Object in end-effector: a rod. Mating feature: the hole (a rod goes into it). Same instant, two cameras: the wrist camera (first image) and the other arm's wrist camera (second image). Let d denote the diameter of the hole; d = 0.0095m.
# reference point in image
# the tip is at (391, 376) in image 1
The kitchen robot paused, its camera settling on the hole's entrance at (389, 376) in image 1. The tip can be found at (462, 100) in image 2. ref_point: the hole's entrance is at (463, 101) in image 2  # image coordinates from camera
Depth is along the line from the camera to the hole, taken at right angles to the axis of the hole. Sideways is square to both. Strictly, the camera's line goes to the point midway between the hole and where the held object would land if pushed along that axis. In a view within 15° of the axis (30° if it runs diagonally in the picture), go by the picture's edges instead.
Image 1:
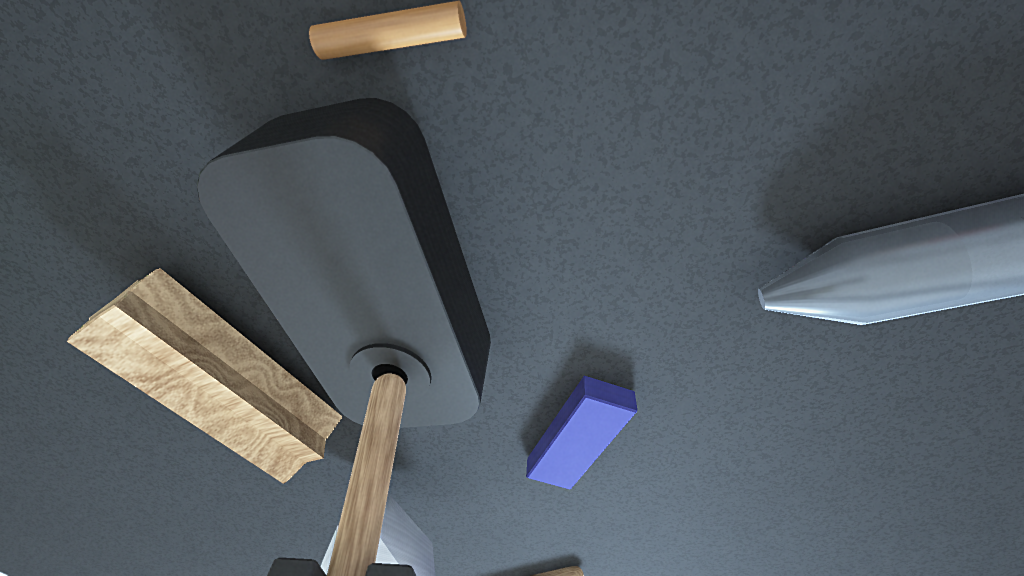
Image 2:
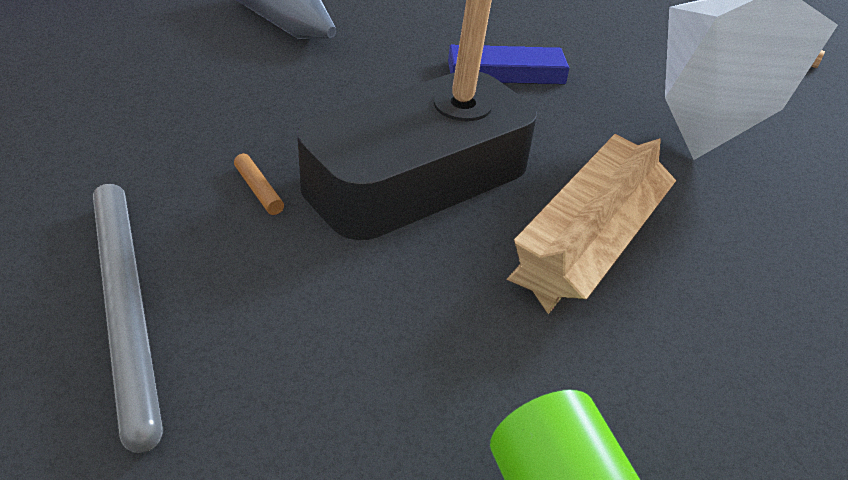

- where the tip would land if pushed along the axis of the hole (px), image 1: (392, 376)
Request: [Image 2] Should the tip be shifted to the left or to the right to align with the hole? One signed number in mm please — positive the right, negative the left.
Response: 0.5
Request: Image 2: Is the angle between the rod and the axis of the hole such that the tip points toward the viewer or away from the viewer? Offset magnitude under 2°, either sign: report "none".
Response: toward
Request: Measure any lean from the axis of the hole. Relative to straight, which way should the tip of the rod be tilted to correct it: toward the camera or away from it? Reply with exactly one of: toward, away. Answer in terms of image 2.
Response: away
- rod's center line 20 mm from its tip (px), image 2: (470, 48)
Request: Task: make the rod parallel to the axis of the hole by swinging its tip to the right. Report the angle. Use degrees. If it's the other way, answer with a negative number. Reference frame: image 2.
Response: 3
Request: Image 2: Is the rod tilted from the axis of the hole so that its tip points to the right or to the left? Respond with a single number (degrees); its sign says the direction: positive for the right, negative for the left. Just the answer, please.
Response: -3
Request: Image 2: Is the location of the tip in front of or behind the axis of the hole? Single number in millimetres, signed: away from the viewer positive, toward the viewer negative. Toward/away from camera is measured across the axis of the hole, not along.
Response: 0.5
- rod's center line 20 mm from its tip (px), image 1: (376, 448)
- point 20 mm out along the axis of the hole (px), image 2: (469, 52)
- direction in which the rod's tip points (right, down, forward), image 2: [-0.13, 0.81, 0.57]
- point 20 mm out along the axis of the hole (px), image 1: (364, 442)
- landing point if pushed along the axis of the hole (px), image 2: (461, 101)
